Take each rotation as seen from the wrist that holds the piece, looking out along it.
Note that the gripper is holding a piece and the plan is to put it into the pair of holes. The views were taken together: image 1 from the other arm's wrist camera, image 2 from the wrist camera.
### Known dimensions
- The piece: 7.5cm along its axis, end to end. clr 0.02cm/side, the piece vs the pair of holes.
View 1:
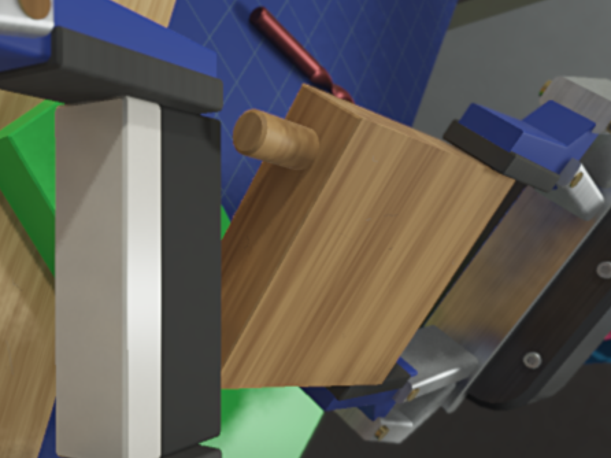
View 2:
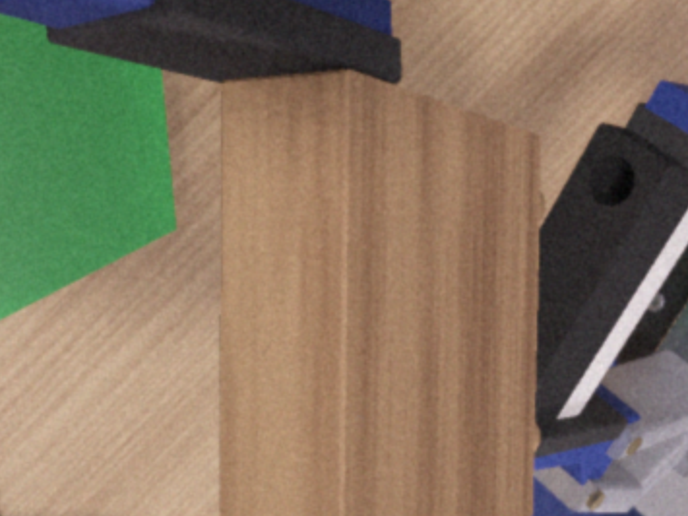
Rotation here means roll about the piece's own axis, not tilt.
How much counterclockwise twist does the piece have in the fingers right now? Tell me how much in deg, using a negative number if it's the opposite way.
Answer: -2
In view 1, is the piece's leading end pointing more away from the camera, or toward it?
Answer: toward
